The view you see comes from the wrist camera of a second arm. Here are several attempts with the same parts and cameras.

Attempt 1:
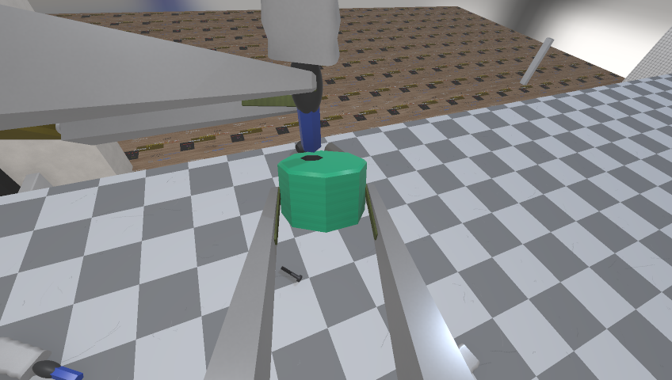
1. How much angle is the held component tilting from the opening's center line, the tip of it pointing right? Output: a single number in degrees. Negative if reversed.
2
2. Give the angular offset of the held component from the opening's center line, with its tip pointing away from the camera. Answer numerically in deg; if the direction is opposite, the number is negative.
32
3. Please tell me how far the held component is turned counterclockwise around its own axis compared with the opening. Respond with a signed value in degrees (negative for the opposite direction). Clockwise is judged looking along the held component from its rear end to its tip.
-15
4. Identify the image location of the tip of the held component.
(311,146)

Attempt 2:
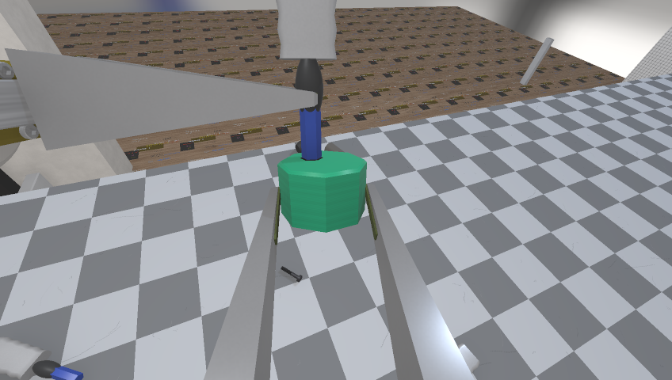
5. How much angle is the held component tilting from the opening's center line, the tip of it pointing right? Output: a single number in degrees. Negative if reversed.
0
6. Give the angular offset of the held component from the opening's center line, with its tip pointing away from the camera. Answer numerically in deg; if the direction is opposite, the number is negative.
0
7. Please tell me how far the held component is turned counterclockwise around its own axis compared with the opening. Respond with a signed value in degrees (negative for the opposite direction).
0
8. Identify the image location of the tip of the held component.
(311,157)

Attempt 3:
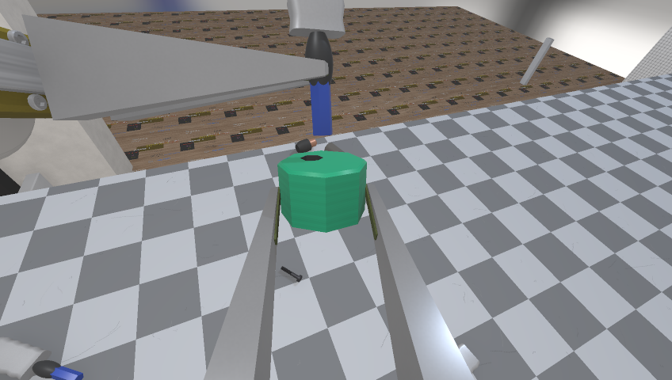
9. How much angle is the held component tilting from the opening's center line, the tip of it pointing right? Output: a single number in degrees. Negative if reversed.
2
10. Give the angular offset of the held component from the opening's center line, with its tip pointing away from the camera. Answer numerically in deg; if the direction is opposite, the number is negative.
-8
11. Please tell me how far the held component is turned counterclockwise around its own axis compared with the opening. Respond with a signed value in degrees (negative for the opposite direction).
17
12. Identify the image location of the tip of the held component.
(323,135)

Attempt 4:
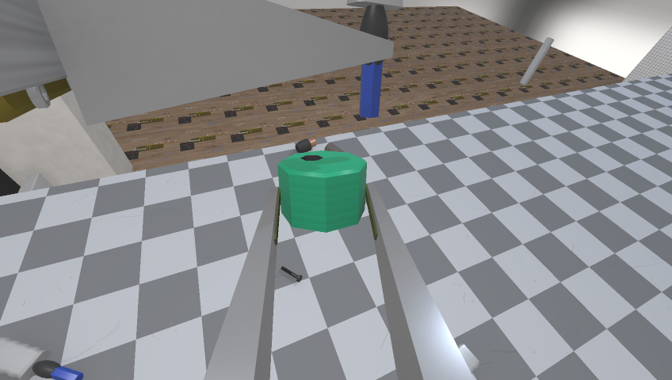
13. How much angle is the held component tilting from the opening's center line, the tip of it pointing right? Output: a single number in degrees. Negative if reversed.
-1
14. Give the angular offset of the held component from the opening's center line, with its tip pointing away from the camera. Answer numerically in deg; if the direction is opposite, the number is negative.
4
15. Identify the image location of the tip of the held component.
(368,116)

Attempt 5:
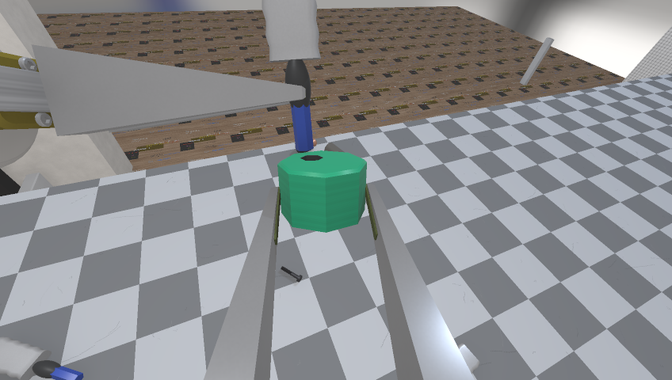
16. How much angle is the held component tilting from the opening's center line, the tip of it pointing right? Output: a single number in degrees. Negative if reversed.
3
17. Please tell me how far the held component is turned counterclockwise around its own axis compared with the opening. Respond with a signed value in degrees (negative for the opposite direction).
-8
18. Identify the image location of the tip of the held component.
(304,149)

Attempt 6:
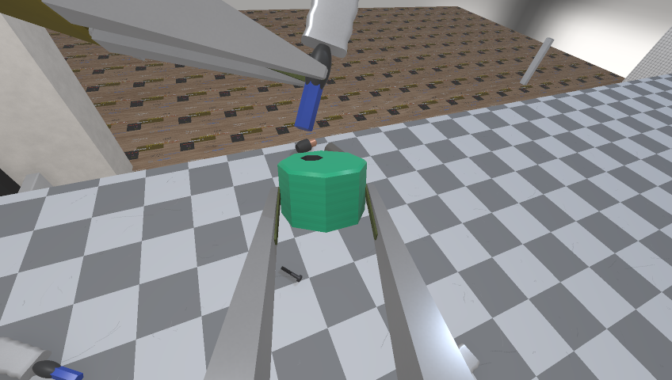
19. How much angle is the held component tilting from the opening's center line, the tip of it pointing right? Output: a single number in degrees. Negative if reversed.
-17
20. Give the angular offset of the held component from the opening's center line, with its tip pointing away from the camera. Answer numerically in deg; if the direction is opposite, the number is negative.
-18
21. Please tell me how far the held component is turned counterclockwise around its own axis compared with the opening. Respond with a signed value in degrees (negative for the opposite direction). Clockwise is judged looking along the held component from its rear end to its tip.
3
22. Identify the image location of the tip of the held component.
(303,128)

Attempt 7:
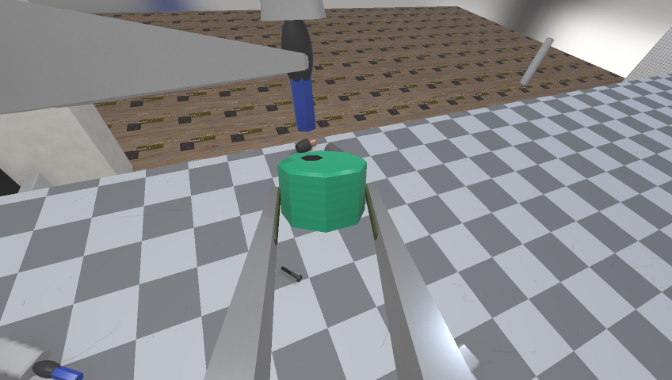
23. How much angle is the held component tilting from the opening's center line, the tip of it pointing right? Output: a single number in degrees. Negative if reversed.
4
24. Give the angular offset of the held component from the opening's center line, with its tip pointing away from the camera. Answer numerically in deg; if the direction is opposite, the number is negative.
13
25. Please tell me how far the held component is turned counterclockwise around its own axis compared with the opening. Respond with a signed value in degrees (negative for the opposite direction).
-20
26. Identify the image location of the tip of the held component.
(306,128)
